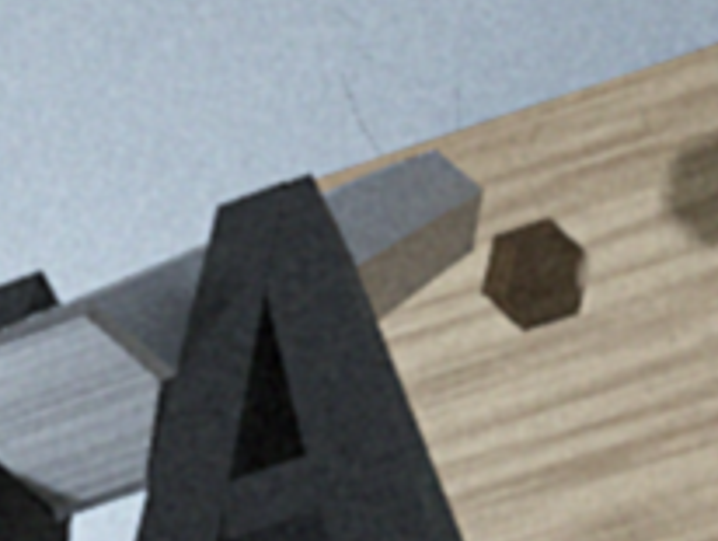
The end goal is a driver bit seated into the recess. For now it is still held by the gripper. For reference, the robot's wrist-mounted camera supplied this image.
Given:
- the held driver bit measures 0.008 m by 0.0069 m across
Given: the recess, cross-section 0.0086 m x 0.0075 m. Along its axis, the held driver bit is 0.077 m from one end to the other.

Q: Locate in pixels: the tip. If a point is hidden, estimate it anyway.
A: (426, 209)
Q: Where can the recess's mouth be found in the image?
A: (536, 274)
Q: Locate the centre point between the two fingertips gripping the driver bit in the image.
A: (150, 277)
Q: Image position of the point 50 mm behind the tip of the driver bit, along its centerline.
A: (247, 311)
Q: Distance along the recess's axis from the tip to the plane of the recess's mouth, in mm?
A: Can't tell exactly from nearly end-on: roughly 8 to 28 mm. A side view would help.
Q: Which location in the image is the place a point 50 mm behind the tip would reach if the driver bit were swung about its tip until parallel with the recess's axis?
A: (185, 114)
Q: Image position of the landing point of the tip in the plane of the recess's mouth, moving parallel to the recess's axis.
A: (500, 238)
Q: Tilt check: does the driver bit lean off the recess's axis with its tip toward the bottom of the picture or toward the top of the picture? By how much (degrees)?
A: up, 10°
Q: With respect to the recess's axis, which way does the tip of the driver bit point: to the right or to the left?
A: left
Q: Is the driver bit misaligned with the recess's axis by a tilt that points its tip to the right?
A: no
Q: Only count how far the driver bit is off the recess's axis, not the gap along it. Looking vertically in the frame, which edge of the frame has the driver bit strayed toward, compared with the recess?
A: The top edge
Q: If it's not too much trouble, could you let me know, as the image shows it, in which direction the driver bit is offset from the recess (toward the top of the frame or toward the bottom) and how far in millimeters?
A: Toward the top of the frame, 2.7 mm
